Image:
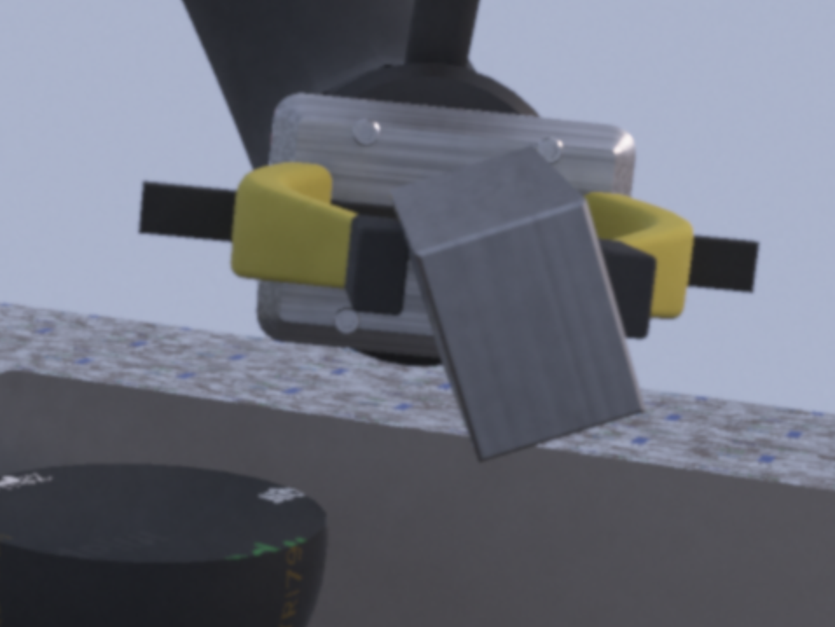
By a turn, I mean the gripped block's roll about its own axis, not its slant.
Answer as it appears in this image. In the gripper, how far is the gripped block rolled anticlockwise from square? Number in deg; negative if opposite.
+23
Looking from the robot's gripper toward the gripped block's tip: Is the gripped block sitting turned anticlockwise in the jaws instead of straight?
no
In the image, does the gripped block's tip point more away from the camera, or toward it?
toward
